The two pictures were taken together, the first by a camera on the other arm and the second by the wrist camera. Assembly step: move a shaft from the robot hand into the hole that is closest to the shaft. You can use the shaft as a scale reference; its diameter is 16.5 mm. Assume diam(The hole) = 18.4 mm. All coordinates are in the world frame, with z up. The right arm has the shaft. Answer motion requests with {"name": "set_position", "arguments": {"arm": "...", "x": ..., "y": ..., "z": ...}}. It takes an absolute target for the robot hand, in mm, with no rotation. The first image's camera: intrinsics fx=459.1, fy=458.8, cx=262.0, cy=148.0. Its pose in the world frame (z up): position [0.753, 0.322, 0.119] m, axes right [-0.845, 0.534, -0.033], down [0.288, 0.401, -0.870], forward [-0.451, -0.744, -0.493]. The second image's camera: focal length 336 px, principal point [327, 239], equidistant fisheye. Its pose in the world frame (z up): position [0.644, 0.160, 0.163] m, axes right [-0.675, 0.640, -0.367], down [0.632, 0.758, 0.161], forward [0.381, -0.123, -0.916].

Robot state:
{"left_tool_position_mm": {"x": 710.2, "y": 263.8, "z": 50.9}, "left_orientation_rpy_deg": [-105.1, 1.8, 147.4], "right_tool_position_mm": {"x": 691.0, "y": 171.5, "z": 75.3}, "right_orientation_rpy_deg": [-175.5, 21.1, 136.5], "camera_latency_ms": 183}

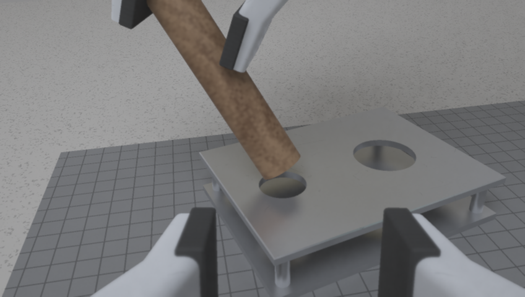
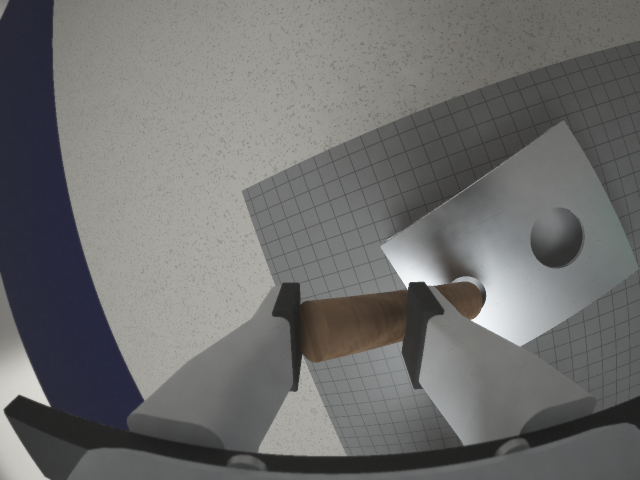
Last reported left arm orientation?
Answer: [-105.1, 1.8, 147.4]
